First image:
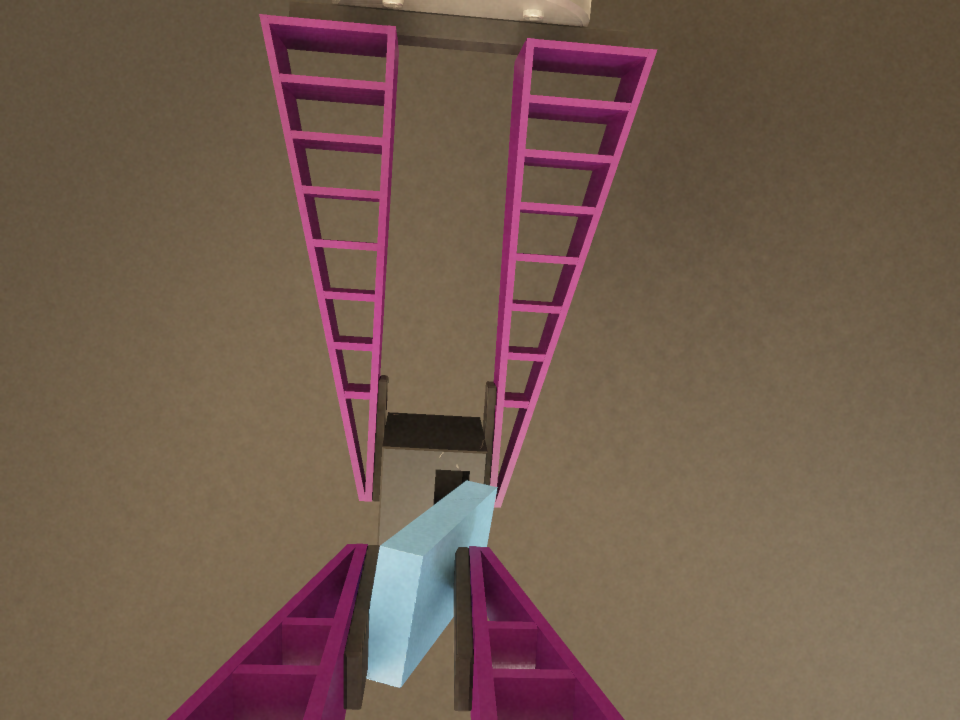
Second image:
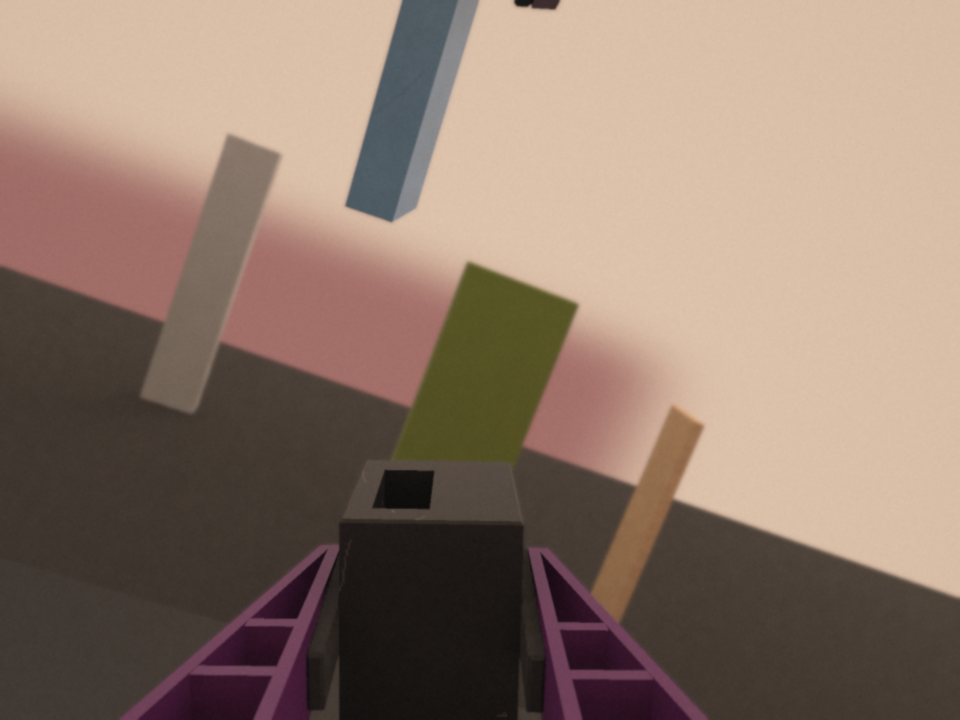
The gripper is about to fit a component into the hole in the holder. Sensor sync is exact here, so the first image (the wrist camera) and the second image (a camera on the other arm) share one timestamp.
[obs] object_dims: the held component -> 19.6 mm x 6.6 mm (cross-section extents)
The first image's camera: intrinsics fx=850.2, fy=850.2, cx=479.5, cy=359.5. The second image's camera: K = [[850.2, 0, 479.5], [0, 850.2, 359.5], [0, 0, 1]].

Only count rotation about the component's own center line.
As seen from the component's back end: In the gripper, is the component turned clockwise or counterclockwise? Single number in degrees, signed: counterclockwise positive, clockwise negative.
-8

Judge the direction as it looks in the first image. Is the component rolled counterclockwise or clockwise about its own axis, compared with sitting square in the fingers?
clockwise

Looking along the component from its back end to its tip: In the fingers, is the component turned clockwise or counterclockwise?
clockwise
